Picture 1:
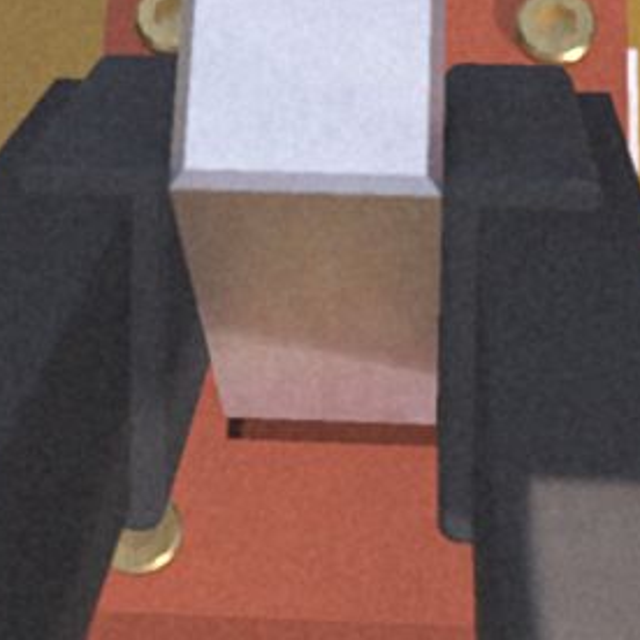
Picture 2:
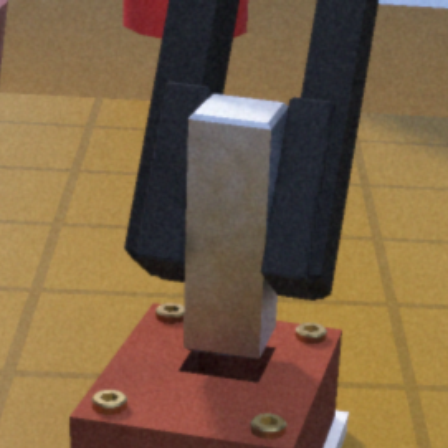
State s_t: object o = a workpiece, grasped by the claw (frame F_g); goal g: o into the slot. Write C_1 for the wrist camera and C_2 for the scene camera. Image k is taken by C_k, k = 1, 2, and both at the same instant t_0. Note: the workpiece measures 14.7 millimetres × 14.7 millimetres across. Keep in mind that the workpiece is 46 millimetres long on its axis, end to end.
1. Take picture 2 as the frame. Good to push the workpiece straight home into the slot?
Yes. It's lined up and straight, so guide it straight in.
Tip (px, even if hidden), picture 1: (334, 322)
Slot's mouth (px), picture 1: (339, 337)
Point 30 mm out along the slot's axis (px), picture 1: (327, 187)
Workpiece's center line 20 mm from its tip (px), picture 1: (325, 225)
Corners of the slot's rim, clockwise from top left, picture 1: (237, 232), (449, 238), (445, 447), (225, 439)
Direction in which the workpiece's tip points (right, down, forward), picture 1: [0.07, 0.45, 0.89]
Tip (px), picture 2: (230, 340)
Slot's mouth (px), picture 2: (228, 359)
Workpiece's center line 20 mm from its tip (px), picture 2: (234, 244)
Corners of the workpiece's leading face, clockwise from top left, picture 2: (206, 322), (270, 331), (255, 360), (188, 350)
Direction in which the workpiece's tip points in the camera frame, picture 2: [-0.08, 0.88, 0.47]
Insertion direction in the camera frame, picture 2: [-0.08, 0.88, 0.47]
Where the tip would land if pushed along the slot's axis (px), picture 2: (229, 358)
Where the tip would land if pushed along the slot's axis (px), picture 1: (335, 339)
